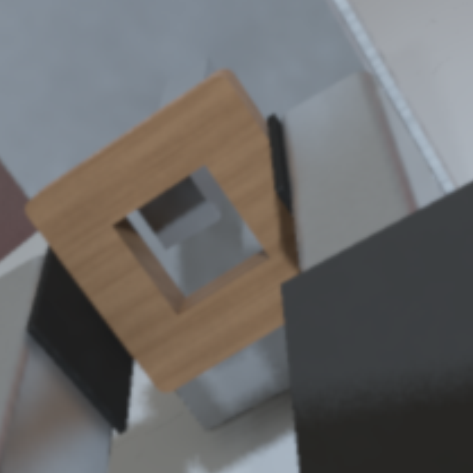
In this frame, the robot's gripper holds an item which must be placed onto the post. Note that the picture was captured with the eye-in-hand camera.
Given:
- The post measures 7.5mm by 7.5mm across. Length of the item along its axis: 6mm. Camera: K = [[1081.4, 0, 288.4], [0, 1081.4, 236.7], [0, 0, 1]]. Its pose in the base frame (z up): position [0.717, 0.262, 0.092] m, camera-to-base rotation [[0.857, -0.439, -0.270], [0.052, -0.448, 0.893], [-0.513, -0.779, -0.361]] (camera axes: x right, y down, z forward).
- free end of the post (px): (175, 209)
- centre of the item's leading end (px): (198, 226)
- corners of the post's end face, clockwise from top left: (129, 199), (184, 168), (219, 219), (165, 250)
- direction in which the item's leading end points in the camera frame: [0.06, -0.29, 0.95]
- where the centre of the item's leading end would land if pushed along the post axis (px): (199, 218)
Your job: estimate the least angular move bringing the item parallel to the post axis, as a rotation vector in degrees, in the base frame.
[8, 1, 0]
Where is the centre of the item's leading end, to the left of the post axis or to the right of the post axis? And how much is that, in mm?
3 mm right
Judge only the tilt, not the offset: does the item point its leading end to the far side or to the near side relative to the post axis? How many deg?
7° to the far side
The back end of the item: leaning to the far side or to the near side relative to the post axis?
near side
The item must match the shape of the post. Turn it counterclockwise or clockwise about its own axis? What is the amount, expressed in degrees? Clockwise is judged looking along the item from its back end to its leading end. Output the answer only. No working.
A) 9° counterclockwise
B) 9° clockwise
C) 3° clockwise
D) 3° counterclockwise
C
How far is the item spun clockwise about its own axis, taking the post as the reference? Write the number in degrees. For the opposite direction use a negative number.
-3
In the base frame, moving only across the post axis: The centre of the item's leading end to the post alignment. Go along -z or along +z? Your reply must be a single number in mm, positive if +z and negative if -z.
+2
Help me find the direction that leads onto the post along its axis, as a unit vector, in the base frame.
[-0.07, 1.00, 0.00]
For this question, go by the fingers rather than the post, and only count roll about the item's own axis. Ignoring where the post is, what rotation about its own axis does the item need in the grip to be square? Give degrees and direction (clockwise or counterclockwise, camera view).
3° clockwise
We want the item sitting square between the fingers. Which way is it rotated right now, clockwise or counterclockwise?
Right now it's rotated counterclockwise, by 3°.
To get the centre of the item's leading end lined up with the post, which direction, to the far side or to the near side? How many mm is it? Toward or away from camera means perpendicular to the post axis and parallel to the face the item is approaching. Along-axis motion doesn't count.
1 mm to the near side
